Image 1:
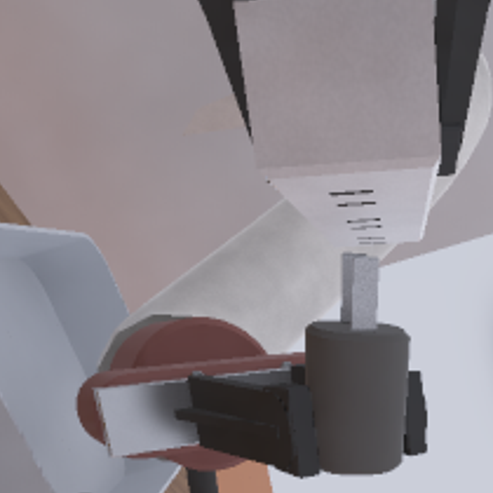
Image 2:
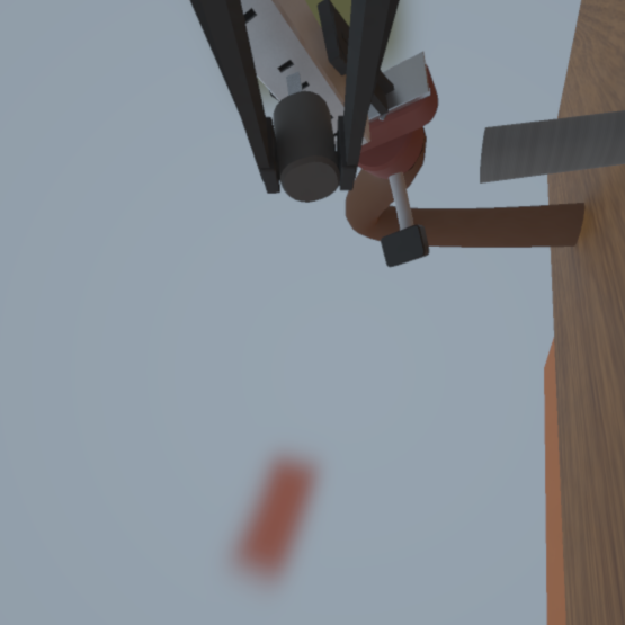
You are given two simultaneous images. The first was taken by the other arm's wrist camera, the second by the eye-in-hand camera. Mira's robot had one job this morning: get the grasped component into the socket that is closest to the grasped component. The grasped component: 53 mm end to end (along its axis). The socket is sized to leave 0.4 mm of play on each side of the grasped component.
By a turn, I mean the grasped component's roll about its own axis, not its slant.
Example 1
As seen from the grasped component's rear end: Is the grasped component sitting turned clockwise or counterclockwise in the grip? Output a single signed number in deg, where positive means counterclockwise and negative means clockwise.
16.9

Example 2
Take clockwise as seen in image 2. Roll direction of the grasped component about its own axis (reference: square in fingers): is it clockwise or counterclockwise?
counterclockwise
